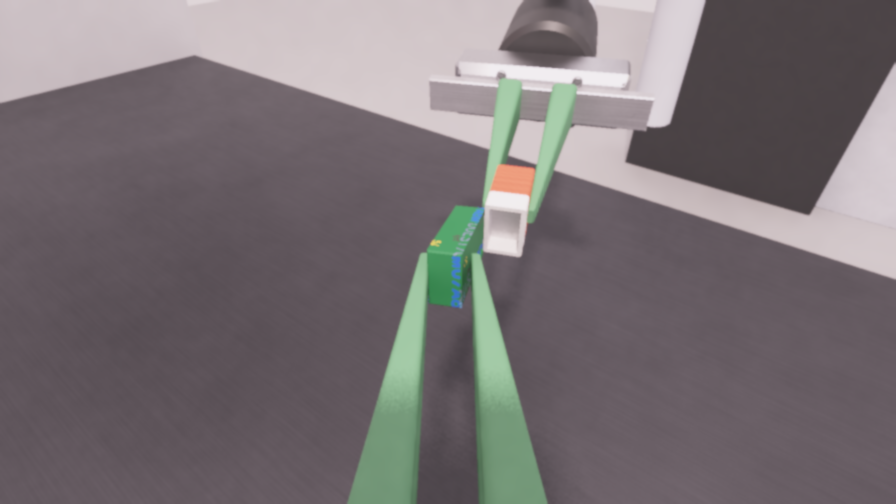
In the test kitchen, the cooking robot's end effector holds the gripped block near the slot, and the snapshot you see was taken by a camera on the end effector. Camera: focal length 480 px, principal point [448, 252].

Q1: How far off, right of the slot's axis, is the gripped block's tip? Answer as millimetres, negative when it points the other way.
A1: -10.5
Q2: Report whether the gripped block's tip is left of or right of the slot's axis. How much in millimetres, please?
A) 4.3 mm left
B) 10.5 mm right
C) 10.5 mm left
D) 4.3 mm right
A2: C
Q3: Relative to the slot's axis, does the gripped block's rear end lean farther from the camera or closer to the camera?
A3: closer
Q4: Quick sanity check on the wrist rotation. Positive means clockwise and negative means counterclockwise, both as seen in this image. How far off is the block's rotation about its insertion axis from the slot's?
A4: -2.7°
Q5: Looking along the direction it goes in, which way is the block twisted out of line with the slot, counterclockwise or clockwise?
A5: It's twisted 2.7° counterclockwise out of line.
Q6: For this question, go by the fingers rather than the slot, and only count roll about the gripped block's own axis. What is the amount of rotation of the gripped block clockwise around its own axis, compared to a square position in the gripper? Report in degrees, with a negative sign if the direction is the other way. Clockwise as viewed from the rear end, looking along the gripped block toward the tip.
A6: -0.1
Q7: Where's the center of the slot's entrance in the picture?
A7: [503, 231]
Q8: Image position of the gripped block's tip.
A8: [470, 230]
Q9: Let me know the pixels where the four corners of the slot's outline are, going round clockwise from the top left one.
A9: [489, 208], [521, 213], [517, 253], [487, 248]
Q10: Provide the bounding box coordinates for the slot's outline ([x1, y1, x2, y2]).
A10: [487, 208, 521, 253]
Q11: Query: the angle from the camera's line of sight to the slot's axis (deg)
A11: 40.5 degrees
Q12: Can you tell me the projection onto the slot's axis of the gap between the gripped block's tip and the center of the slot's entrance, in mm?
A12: 2.3 mm
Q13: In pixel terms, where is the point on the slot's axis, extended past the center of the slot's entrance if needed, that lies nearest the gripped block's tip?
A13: [502, 236]
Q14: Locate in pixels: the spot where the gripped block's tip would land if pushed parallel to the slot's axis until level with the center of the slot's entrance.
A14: [471, 225]
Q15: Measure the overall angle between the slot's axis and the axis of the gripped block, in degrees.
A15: 16.6 degrees
